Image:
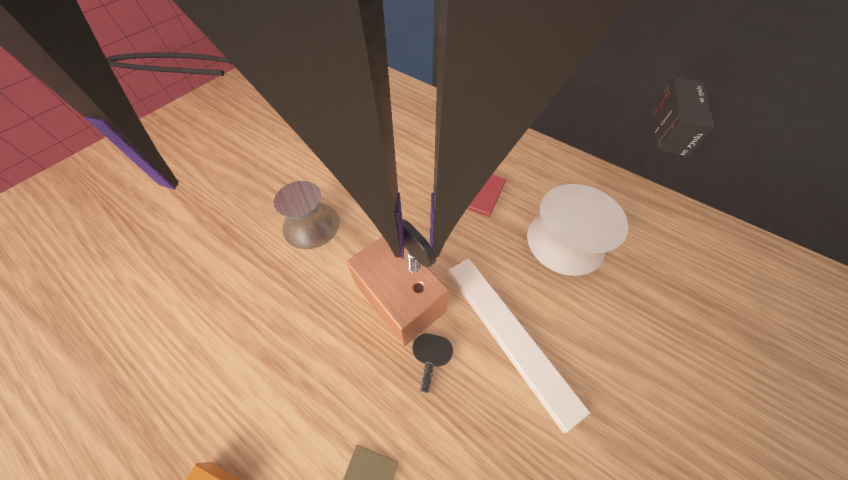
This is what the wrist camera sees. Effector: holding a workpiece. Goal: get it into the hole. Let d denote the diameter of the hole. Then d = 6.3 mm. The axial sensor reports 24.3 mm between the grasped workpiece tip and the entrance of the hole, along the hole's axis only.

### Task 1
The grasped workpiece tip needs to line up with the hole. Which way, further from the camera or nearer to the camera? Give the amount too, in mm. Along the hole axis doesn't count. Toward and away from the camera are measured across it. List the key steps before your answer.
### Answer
Bottom at [414, 267], hole at [418, 287]
Gap along the axis ≈ 24.3 mm
Pushed straight in, it lands at [415, 287]
Its miss has a component of 0.2 px further from the camera
Scale that way ≈ 1.62 px/mm
Offset = 0.2 / 1.62 = 0.1 mm
Final answer: nearer, 0.1 mm
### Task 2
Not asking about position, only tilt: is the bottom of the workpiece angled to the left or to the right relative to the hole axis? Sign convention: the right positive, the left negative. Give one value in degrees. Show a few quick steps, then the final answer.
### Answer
Bottom at [414, 267]
30 mm back along its center line: [414, 237]
If it were straight, that would be at [412, 235]
The difference has a component of 2.0 px to the right
At about 2.34 px/mm, that's 2.0 / 2.34 = 0.9 mm
Its rear end leans asin(0.9 / 30) = 2° that way, so its bottom points to the left
Final answer: -2
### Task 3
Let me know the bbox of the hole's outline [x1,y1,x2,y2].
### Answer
[413, 282, 424, 292]
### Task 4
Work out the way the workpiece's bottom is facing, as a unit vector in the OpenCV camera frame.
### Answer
[-0.03, 0.50, 0.87]
